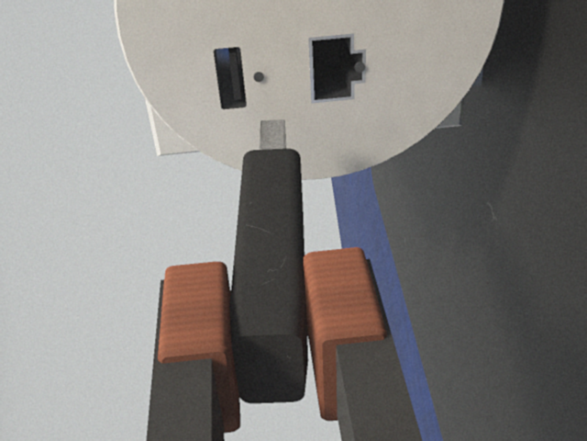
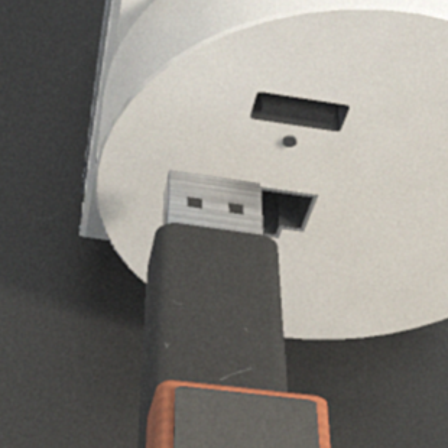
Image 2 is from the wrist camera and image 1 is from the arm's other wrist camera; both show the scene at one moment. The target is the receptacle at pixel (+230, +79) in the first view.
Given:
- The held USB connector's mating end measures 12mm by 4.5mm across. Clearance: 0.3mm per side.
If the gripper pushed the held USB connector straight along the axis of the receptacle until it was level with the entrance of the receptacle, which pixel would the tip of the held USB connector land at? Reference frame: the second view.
[212, 137]
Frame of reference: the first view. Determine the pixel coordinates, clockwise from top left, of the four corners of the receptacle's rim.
[212, 48], [240, 46], [247, 107], [221, 109]
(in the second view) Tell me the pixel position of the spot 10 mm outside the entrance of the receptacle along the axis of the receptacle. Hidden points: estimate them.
[302, 167]
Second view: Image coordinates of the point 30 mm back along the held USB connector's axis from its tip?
[212, 372]
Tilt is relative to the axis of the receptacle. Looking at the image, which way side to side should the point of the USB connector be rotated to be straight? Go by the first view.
Left
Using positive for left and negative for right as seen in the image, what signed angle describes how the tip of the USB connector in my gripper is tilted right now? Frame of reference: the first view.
-5°
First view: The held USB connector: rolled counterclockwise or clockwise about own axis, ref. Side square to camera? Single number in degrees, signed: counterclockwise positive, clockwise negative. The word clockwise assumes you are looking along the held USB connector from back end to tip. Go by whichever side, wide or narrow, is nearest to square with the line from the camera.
5
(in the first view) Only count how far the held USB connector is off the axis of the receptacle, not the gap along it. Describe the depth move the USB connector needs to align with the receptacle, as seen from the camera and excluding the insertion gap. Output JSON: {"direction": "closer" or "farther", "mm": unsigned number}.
{"direction": "closer", "mm": 10.3}
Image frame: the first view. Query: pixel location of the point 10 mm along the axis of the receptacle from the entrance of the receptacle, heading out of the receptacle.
[231, 104]
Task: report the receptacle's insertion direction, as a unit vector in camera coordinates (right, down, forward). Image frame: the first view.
[-0.10, -0.61, 0.79]
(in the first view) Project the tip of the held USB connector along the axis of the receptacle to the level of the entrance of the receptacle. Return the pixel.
[271, 123]
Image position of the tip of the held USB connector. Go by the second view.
[211, 187]
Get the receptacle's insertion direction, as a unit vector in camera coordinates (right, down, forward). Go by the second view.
[0.01, -0.77, 0.63]
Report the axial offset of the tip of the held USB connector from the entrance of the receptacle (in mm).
9.2 mm
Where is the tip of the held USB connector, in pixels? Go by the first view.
[274, 147]
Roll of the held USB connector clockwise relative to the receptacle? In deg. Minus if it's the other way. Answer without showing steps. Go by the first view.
0
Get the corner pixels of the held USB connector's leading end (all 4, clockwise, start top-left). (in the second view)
[169, 168], [260, 181], [253, 206], [163, 193]
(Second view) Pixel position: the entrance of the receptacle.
[299, 112]
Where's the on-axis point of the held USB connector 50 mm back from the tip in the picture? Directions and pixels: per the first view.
[269, 352]
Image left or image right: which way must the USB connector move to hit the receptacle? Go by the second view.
Image right
